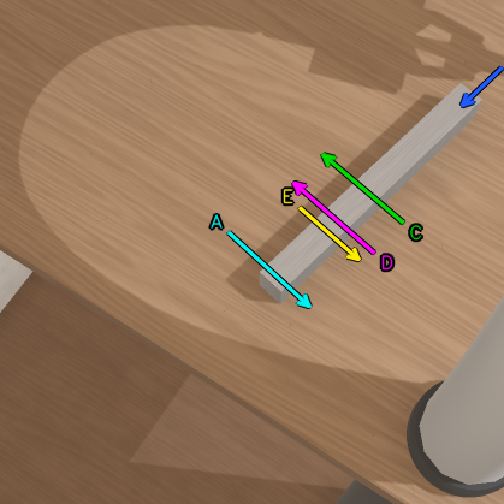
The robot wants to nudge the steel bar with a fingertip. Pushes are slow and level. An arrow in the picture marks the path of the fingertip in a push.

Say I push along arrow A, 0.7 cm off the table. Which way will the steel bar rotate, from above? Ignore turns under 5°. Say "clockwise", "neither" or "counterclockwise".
counterclockwise
